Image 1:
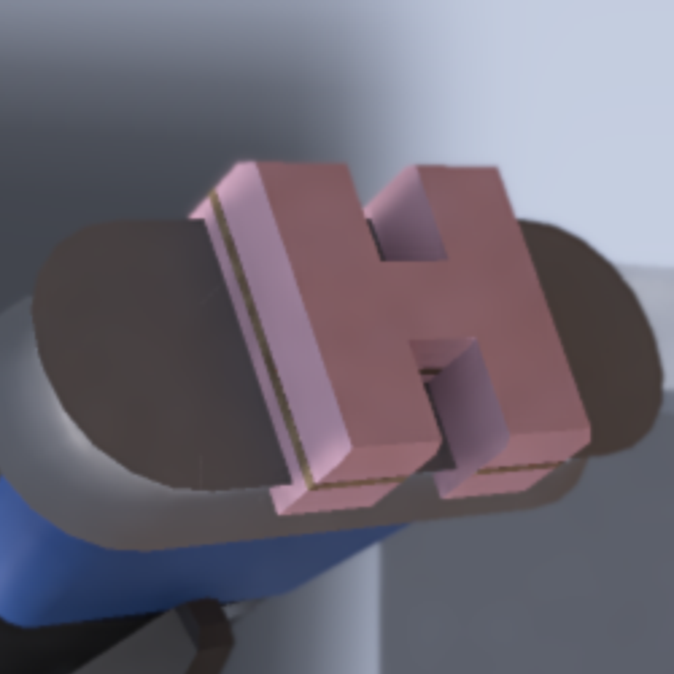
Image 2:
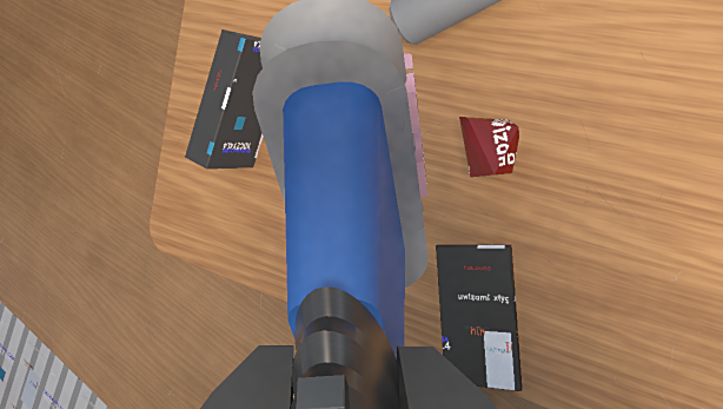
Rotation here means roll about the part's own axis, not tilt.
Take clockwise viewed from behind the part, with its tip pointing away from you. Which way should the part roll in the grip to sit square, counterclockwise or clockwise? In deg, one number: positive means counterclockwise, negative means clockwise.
-11
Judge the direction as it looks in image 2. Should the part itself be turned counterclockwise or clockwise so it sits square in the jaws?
clockwise
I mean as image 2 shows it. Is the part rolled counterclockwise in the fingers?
yes
